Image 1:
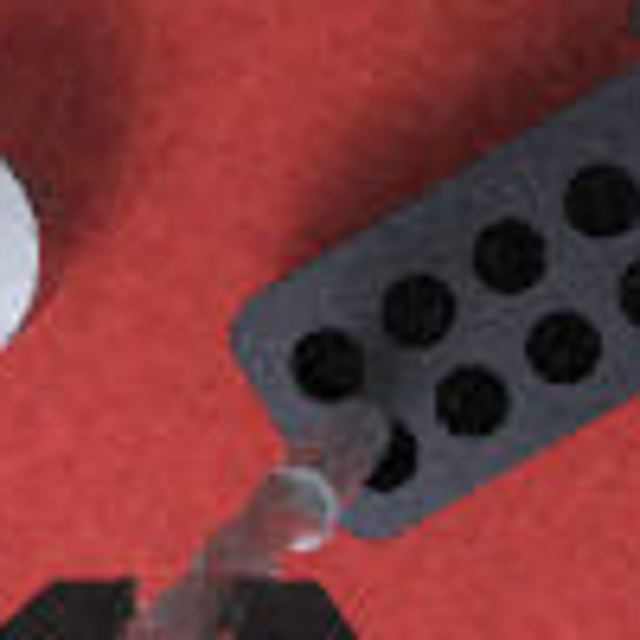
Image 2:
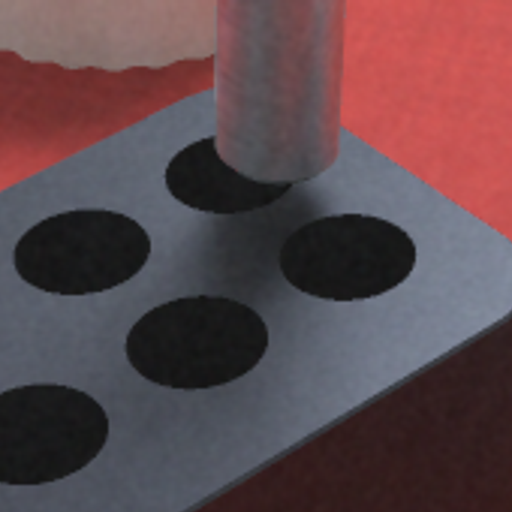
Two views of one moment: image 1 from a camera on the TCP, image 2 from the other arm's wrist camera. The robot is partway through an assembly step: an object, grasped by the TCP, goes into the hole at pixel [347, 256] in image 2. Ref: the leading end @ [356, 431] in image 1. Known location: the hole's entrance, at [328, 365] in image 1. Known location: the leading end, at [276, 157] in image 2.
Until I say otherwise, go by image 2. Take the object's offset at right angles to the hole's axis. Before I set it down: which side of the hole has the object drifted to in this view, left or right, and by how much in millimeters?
Left, 5.1 millimeters
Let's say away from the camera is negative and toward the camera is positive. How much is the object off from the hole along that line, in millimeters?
-9.1 mm
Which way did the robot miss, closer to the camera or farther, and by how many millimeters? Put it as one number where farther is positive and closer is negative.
+9.1 mm
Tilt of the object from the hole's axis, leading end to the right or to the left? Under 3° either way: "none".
left
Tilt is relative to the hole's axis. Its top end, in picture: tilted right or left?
right
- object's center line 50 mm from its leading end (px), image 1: [295, 507]
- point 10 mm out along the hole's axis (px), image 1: [325, 371]
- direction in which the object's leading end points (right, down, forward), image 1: [0.18, -0.16, 0.97]
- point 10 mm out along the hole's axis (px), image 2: [339, 155]
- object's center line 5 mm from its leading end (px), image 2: [278, 104]
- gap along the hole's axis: 3.8 mm
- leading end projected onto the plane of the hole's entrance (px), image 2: [280, 194]
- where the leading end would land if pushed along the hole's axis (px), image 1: [356, 428]
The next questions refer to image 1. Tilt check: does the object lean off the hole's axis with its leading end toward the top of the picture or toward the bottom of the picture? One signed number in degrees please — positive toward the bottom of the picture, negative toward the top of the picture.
-3
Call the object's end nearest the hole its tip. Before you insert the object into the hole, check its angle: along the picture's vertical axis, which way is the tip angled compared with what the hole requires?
Up
